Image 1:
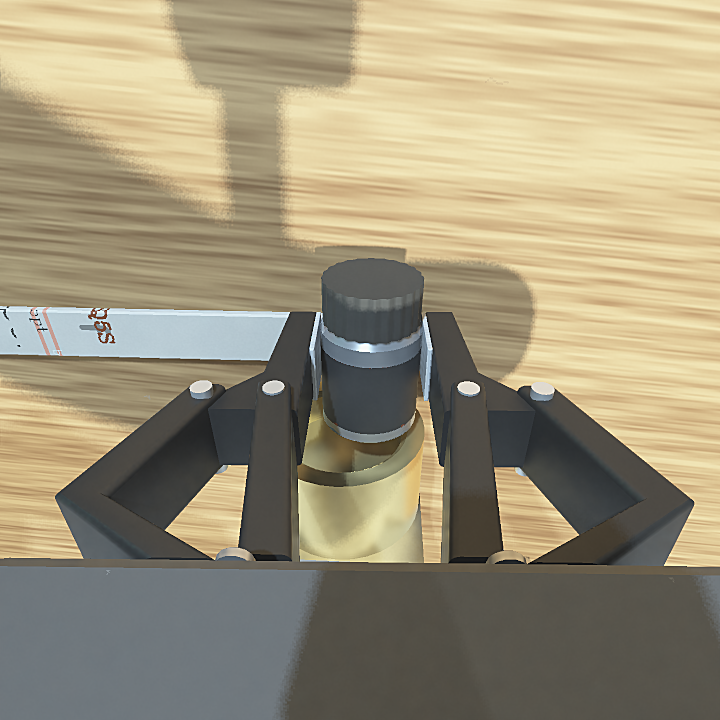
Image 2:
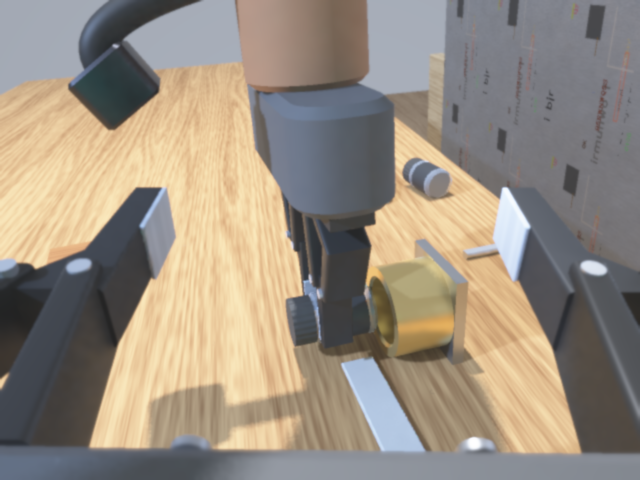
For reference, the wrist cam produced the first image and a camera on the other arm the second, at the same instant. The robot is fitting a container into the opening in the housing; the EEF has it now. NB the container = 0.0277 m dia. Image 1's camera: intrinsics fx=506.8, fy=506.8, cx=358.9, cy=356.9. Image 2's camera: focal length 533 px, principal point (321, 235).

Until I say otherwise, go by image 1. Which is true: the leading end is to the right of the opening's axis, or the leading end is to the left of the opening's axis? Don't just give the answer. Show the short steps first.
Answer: Leading end at (368, 416), opening at (342, 425)
Gap along the axis ≈ 3.1 mm
Pushed straight in, it lands at (368, 424)
Its miss has a component of 25.8 px to the right
Scale that way ≈ 3.26 px/mm
Offset = 25.8 / 3.26 = 7.9 mm
Final answer: Right
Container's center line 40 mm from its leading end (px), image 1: (372, 297)
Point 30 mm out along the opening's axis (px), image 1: (341, 341)
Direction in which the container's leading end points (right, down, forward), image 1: [-0.01, 0.84, 0.54]
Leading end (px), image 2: (370, 306)
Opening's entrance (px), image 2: (380, 311)
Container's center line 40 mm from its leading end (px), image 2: (300, 320)
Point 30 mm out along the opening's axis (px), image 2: (327, 322)
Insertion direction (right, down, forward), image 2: [0.96, -0.17, 0.21]
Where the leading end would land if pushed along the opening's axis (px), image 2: (375, 305)

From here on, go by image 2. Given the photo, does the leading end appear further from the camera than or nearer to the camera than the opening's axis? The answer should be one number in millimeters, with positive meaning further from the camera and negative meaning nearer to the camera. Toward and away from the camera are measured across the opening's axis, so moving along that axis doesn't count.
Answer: 7.0
